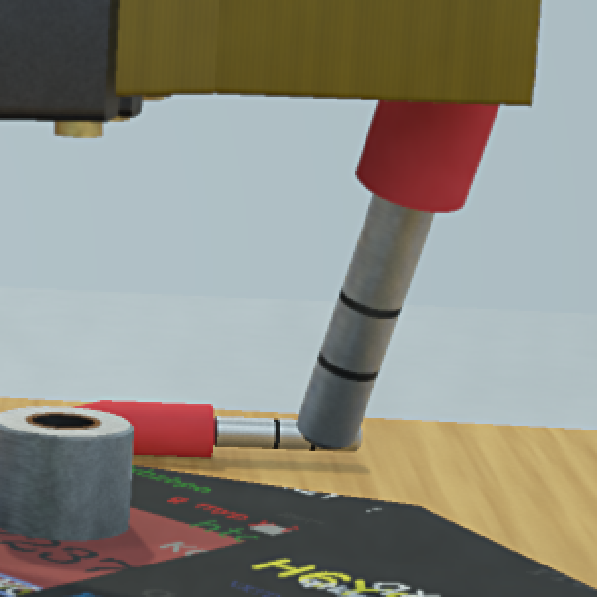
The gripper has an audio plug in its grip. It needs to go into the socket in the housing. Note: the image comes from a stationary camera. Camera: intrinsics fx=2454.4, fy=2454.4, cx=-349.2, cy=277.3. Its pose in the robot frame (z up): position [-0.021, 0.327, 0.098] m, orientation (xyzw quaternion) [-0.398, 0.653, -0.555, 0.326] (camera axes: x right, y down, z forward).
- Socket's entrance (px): (63, 421)
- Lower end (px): (322, 438)
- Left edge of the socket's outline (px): (31, 419)
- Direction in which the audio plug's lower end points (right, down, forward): [-0.16, 0.87, 0.46]
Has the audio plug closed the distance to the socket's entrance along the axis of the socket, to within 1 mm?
Yes
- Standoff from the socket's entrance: 0.09 cm
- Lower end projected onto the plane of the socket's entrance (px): (322, 447)
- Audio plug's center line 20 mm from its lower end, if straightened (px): (334, 252)
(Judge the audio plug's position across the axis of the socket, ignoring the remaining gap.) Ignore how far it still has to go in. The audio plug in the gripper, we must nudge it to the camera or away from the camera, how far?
Away from the camera, 4.4 mm.
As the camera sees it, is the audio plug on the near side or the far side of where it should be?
the near side
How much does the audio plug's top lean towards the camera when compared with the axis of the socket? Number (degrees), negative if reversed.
15.8
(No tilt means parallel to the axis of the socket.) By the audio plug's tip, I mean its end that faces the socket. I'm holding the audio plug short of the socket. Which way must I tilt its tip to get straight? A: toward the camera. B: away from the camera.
A
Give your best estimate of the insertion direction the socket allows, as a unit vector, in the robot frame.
[0.00, 0.00, -1.00]
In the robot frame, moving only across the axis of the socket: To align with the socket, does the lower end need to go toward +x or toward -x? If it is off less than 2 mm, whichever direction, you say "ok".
+x
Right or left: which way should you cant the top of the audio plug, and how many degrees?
Left, 12.4 degrees
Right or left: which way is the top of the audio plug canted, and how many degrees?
Right, 12.4 degrees
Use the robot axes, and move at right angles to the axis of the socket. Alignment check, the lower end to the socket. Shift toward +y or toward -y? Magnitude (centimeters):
1.78 cm +y
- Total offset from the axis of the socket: 2.78 cm
